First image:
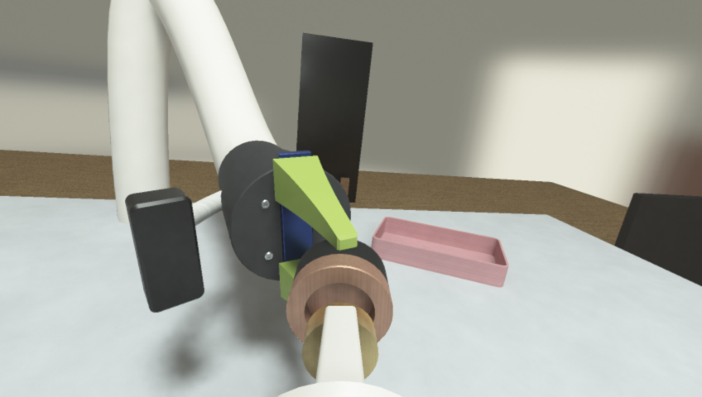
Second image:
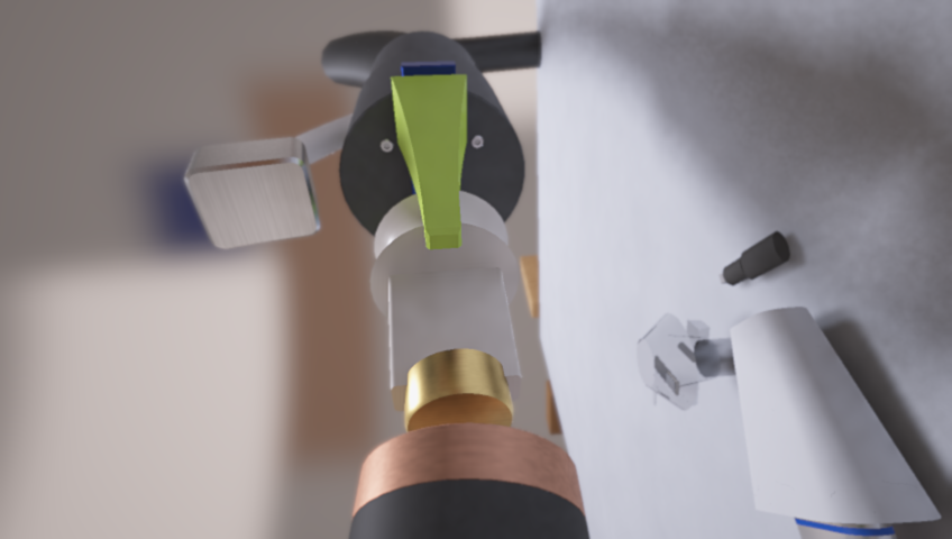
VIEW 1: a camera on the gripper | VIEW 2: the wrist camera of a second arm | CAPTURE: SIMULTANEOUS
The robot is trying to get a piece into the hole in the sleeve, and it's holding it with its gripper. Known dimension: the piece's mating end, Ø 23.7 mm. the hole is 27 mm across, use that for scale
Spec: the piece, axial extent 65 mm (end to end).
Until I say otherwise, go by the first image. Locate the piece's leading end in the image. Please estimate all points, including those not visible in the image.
(340, 332)
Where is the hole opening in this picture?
(339, 313)
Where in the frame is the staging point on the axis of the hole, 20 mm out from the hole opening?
(338, 354)
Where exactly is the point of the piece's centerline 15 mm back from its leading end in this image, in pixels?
(340, 363)
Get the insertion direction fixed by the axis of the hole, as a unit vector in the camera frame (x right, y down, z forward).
[0.01, -0.31, 0.95]
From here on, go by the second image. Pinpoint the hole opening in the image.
(469, 481)
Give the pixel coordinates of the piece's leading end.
(460, 425)
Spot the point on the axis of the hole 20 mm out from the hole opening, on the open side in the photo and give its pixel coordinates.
(469, 391)
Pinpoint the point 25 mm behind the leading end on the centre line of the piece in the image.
(451, 338)
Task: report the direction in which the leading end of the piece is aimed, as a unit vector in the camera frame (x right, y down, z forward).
[0.11, 0.61, -0.79]
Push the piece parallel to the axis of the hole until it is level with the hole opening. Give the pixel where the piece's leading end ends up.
(459, 482)
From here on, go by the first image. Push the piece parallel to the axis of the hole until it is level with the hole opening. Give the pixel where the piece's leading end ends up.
(341, 309)
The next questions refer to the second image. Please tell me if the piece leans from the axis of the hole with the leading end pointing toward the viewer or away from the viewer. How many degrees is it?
1.0° toward
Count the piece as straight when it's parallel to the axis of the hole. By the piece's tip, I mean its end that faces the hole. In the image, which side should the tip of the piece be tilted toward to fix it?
Left
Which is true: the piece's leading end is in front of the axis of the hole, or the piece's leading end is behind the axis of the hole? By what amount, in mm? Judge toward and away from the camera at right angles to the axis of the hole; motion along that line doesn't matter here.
0.6 mm behind
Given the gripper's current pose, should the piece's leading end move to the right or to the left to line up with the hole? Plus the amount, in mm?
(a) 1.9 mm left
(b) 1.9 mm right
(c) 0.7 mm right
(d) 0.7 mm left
b
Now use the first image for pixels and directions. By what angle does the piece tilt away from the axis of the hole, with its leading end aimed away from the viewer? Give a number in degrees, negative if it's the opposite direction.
6.3
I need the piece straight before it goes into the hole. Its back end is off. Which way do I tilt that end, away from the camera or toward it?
Away from the camera.
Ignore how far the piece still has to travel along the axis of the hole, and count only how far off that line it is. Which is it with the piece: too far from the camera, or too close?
Too close to the camera, 1.9 mm.
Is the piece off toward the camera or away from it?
toward
